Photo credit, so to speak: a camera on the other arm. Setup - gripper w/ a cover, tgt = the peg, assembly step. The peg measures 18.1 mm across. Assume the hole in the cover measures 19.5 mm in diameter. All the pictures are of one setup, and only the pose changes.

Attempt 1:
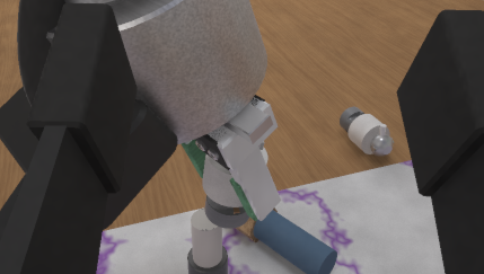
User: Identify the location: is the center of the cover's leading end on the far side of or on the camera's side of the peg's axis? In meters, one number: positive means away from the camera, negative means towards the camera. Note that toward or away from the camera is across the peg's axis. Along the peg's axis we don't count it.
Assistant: -0.008
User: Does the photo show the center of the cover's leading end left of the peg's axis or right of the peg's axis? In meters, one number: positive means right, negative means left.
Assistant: 0.012
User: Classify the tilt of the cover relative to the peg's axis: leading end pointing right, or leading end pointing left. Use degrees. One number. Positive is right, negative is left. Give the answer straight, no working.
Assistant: -7
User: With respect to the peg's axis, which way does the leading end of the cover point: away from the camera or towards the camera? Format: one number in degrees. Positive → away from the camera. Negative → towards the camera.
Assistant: 5
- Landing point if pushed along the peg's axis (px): x=227, y=228

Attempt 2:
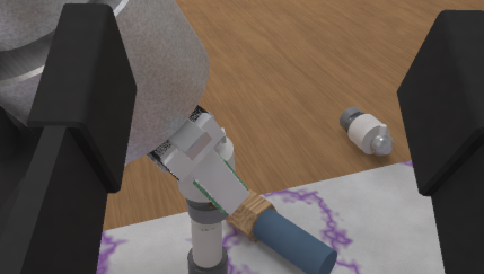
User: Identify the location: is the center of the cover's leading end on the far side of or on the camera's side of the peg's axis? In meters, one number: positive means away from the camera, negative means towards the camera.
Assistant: -0.002
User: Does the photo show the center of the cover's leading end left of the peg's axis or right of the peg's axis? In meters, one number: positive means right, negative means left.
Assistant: 0.002
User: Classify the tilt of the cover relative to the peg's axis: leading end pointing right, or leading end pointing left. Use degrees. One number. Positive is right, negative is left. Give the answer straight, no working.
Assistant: 4
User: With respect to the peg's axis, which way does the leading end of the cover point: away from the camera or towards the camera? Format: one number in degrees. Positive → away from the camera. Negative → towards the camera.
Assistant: 3
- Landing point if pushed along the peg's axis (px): x=210, y=221

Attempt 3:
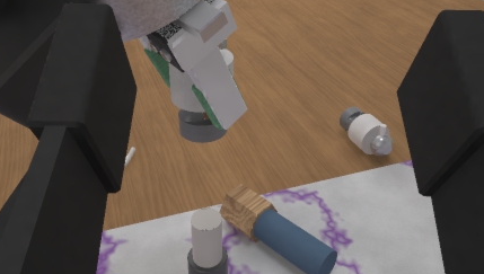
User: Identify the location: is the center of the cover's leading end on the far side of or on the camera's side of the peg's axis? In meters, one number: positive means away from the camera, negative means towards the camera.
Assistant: 0.003
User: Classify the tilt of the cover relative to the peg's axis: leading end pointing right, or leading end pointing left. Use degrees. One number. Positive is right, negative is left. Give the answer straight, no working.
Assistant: 0
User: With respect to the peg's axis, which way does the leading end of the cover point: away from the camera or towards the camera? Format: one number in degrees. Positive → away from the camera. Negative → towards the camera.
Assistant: 0
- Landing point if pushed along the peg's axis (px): x=206, y=215

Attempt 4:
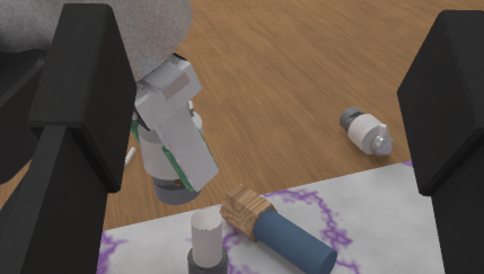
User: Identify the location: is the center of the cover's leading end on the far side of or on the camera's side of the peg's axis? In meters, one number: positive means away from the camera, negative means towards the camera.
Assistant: -0.005
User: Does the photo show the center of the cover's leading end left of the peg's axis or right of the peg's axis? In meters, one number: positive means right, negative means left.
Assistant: -0.014
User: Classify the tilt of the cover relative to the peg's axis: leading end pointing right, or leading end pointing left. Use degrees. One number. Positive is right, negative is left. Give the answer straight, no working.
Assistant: 3
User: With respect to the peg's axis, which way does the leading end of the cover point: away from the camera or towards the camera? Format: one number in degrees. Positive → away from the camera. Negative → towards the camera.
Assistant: 2
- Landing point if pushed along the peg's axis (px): x=181, y=227

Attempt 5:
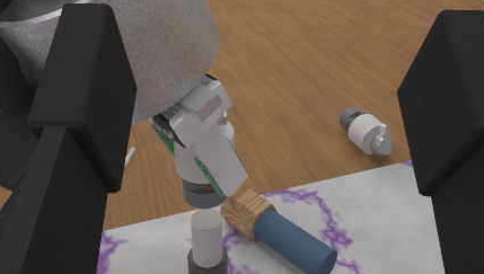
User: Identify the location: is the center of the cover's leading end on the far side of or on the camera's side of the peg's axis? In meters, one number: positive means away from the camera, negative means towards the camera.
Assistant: 0.000
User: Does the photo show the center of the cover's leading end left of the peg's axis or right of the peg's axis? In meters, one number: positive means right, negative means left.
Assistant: 0.000
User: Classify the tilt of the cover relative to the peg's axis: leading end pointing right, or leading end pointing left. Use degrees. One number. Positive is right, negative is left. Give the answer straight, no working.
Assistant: 0
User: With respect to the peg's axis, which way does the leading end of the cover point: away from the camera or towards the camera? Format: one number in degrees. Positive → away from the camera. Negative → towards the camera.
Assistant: 0
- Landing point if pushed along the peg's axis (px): x=206, y=218

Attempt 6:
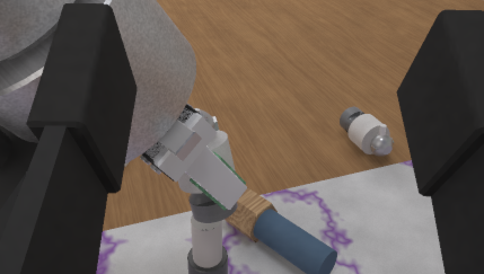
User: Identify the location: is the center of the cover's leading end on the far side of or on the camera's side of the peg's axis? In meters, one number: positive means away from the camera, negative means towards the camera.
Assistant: -0.006
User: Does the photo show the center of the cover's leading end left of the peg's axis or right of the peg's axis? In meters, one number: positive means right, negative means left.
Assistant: 0.005
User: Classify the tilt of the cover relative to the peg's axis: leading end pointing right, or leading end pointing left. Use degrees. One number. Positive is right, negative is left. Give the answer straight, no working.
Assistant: 11
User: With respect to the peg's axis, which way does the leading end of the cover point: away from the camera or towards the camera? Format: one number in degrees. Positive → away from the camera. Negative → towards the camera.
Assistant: -13
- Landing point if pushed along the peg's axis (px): x=215, y=226

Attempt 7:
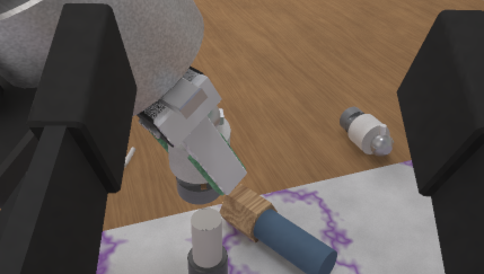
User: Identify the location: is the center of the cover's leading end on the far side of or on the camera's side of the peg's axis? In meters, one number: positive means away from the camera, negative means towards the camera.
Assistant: -0.002
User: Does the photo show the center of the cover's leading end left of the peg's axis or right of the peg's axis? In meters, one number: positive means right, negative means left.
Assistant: -0.003
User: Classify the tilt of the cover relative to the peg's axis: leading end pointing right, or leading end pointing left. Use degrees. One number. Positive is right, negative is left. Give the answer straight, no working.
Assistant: -1
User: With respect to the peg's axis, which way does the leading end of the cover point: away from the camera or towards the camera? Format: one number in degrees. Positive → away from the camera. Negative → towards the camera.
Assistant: 9
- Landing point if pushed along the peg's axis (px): x=201, y=221

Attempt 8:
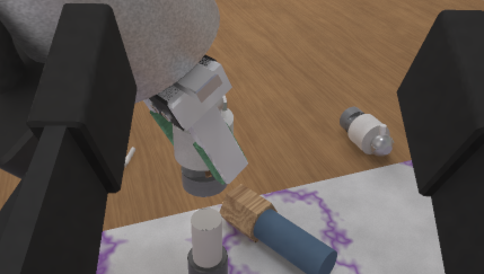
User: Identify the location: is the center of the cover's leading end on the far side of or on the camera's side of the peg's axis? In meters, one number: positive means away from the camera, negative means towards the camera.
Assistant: 0.000
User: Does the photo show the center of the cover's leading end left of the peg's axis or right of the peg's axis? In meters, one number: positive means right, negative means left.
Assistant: 0.000
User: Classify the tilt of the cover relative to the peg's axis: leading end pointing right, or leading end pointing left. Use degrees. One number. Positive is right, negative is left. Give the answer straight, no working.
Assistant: 0
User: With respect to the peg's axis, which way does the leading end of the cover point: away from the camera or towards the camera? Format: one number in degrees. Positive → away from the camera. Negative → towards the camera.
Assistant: 0
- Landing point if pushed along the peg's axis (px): x=206, y=218
